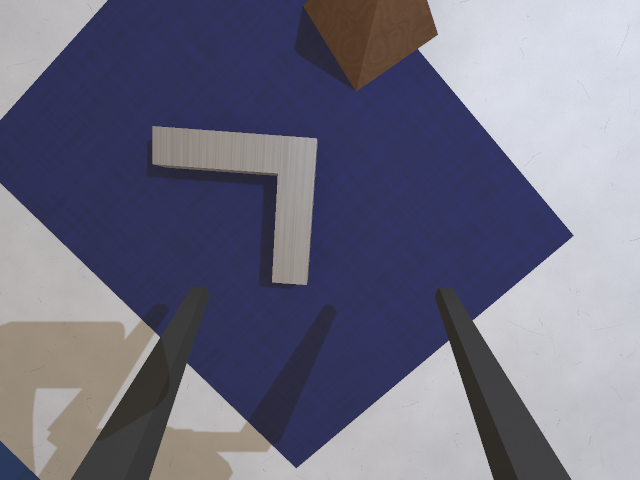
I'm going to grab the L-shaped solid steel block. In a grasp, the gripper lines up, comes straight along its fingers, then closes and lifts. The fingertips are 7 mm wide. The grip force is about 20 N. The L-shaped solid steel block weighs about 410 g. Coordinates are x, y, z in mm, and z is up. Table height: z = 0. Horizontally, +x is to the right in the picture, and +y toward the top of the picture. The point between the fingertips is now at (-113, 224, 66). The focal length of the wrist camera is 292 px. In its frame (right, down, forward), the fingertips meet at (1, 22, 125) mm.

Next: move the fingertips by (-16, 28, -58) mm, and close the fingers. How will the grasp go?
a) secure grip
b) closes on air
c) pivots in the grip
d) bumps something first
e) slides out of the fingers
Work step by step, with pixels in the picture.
Open fingertips: (217, 218) and (376, 218)
Their height above the table: 8 mm
Way in: clear.
The fingers overlap it by 12 mm from their tips.
Width at the pads: 21 mm
Once gripped, the pads press on it head-on.
Weight: about 410 g
Center of mass: (261, 185)
The pads can hold that.
Answer: a

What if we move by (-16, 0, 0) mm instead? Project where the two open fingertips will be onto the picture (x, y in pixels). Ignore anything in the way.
(170, 290) and (398, 291)

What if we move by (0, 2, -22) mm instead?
(224, 273) and (419, 273)
